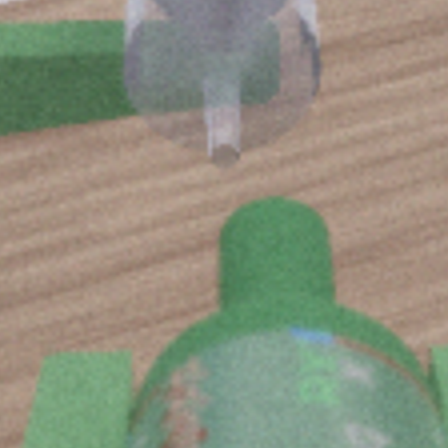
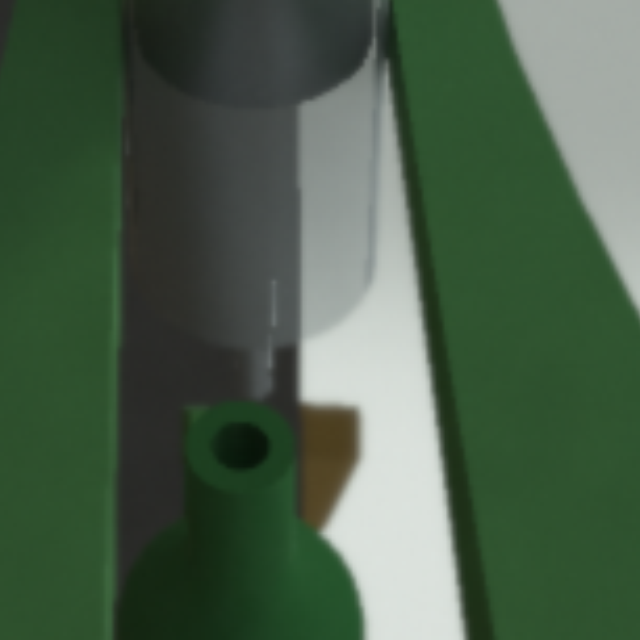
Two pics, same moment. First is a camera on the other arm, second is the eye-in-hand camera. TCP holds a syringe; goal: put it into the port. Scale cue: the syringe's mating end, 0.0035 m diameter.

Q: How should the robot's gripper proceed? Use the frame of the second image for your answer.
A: Shift the syringe 1.1 mm to the left and 4.1 mm away from the viewer. Then push it straight in.
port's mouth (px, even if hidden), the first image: (274, 243)
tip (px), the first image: (224, 156)
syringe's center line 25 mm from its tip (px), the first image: (221, 25)
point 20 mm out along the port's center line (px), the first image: (266, 122)
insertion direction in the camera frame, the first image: [0.02, 0.52, -0.86]
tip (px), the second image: (253, 386)
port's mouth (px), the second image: (240, 445)
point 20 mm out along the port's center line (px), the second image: (240, 286)
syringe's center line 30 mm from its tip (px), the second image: (253, 119)
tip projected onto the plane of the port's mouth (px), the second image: (252, 485)
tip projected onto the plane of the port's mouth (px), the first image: (226, 235)
